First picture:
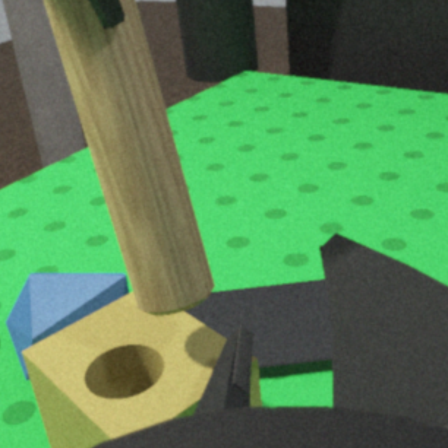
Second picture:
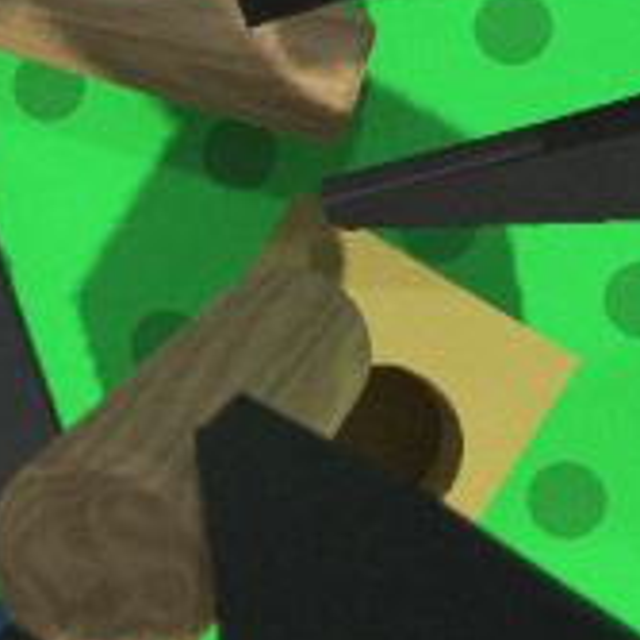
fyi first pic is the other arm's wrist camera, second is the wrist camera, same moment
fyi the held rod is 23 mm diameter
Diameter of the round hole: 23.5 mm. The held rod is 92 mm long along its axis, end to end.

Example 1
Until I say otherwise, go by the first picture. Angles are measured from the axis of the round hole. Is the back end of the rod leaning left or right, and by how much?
Left, 6°
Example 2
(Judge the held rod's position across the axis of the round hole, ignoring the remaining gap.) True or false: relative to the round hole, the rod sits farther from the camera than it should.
True
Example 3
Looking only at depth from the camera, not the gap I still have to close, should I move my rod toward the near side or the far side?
Toward the near side.
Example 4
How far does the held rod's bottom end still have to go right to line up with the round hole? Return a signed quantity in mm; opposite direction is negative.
-19
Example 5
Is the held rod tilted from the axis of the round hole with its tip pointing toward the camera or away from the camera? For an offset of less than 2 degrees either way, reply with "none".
toward
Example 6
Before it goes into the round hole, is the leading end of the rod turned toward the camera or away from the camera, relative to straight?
toward
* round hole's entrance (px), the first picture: [124, 370]
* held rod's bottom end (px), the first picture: [178, 300]
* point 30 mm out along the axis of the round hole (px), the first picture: [106, 285]
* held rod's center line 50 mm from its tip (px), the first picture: [129, 134]
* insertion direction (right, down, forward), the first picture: [0.10, 0.89, 0.45]
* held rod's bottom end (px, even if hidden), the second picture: [289, 345]
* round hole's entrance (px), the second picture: [380, 444]
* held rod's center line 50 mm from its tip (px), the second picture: [203, 445]
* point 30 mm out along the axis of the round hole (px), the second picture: [390, 457]
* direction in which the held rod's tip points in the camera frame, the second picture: [0.36, -0.19, 0.91]
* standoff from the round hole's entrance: 17 mm
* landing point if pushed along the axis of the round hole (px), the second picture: [289, 344]
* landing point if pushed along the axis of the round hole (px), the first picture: [185, 347]
